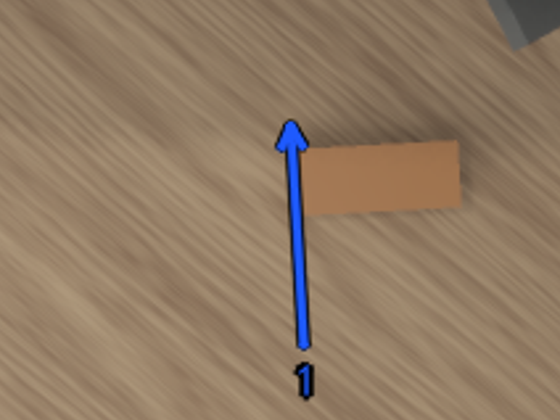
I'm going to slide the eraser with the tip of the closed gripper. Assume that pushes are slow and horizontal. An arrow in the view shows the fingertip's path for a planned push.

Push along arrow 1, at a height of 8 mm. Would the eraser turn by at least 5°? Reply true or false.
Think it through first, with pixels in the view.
The push goes from [303, 345] to [290, 125].
In the view, it goes mostly up.
The center of mass is at [373, 178].
The push's line passes left of the center of mass.
Pushing up, left of the center of mass, turns it clockwise.
Answer: true
